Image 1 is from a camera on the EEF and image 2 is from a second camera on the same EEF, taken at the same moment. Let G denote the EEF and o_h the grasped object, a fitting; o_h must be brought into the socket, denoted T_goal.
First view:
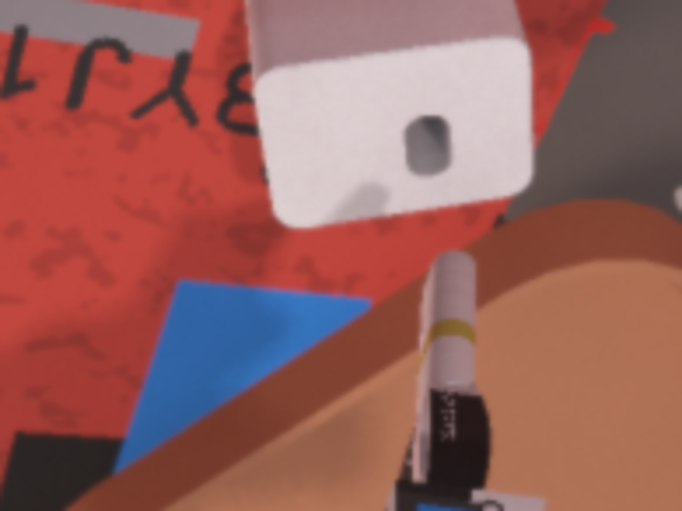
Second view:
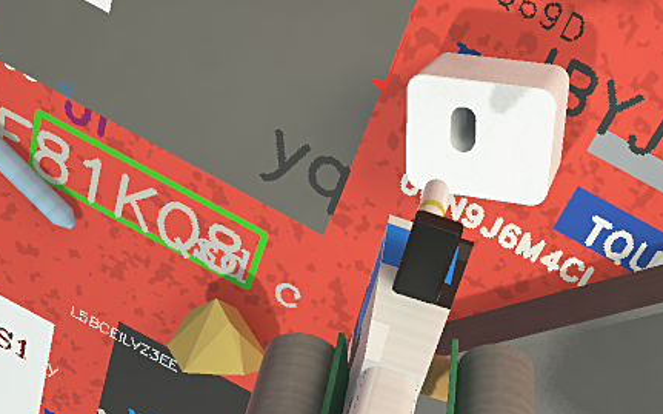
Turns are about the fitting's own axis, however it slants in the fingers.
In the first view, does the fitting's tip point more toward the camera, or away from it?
away
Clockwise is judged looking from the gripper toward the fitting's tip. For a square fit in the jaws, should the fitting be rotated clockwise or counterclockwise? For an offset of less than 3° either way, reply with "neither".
counterclockwise
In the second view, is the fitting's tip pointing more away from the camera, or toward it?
away
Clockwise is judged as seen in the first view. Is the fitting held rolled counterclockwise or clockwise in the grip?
clockwise
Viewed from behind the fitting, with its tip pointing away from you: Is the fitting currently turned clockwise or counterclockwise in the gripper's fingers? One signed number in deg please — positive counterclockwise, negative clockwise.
-16
